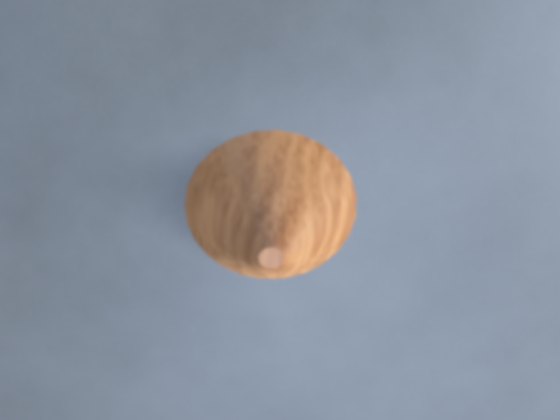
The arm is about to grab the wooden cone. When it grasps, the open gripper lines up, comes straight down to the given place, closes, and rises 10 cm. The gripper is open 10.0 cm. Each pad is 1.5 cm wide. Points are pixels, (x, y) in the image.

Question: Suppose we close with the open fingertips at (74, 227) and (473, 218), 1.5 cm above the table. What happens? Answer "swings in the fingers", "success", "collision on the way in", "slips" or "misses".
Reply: slips
